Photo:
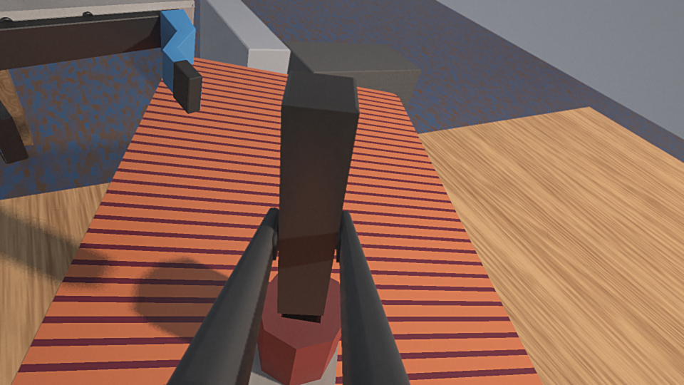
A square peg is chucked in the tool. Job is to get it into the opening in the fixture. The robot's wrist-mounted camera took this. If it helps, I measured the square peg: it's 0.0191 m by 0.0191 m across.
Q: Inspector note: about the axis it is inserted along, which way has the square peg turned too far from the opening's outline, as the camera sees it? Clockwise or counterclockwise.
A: counterclockwise

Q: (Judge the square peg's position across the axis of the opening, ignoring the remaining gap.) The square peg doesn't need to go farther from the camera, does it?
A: Yes, it does.

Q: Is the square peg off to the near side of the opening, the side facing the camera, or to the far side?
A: near

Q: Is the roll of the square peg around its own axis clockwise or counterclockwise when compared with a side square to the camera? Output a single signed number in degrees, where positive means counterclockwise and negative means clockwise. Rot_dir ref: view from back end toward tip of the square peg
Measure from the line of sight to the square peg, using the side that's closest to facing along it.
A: 1

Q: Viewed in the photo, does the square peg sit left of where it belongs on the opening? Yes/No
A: Yes

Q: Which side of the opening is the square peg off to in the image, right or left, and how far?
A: Left, 1.2 mm
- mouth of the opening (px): x=303, y=302
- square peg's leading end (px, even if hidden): x=301, y=295
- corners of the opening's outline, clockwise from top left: x=287, y=282, x=324, y=288, x=320, y=323, x=279, y=316
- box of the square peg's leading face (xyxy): [280, 278, 321, 314]
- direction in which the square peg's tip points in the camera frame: [-0.13, 0.75, 0.65]
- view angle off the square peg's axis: 33°
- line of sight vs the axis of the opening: 32°
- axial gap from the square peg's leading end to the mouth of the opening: 23.5 mm
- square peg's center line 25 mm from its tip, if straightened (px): x=308, y=260
